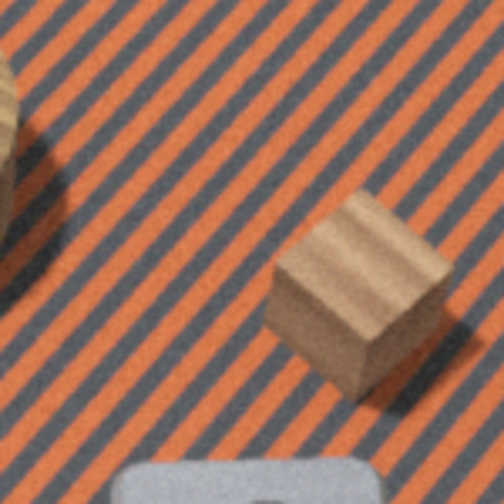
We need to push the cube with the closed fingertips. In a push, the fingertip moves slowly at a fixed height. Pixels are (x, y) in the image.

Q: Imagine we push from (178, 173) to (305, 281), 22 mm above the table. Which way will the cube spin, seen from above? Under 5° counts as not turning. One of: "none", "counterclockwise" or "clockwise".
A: counterclockwise
